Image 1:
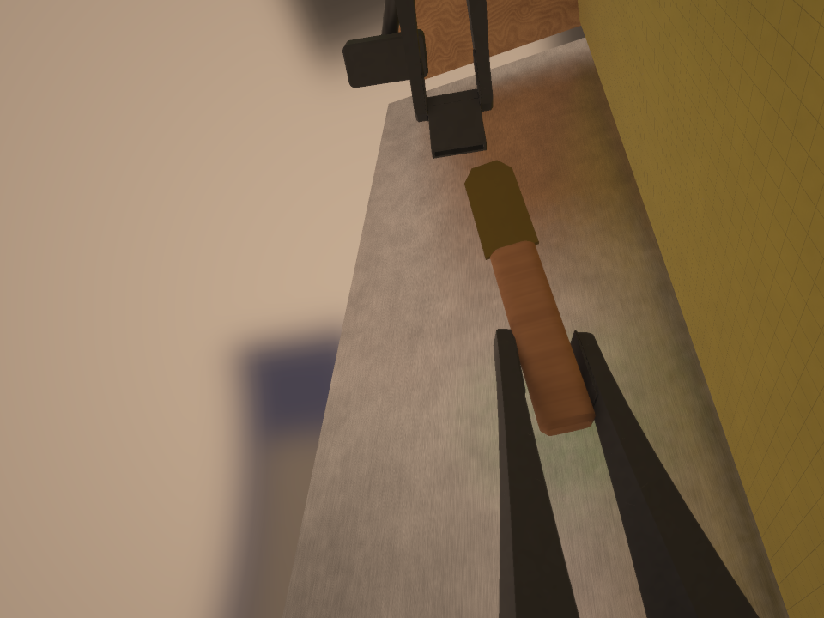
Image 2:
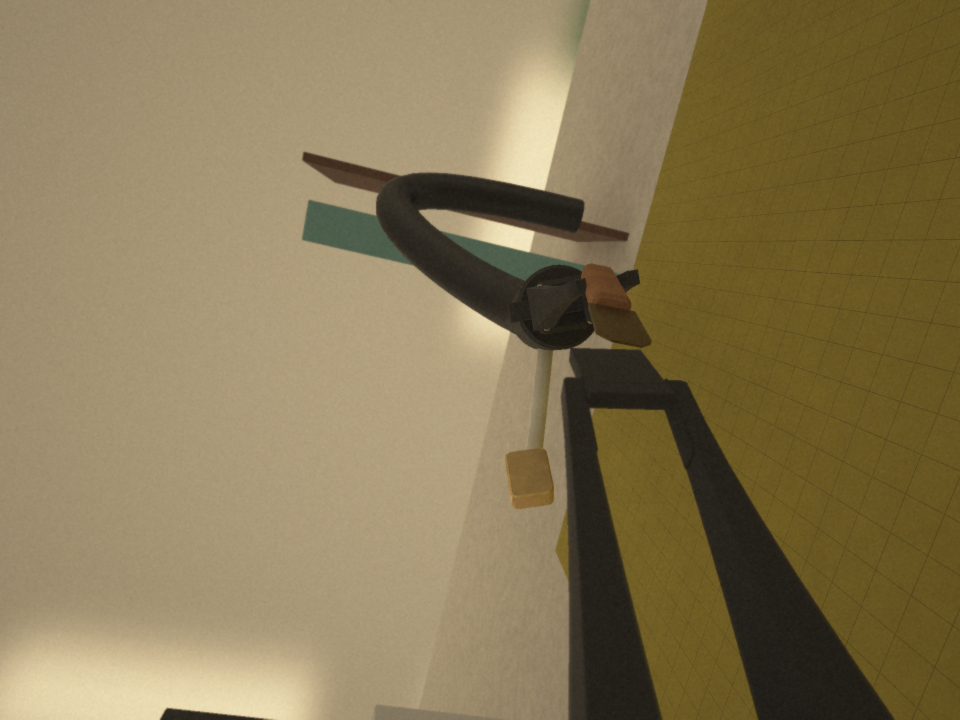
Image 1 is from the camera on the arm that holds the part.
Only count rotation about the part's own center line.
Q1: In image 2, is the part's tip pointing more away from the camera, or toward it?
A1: Toward
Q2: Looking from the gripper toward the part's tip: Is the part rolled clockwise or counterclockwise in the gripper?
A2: Counterclockwise
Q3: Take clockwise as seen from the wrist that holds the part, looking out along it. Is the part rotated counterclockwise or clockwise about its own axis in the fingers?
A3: Counterclockwise
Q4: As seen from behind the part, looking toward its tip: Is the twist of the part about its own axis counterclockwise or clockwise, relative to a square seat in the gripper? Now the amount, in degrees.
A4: Counterclockwise, 19°
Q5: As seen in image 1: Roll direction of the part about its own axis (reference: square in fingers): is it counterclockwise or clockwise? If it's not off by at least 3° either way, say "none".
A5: Counterclockwise
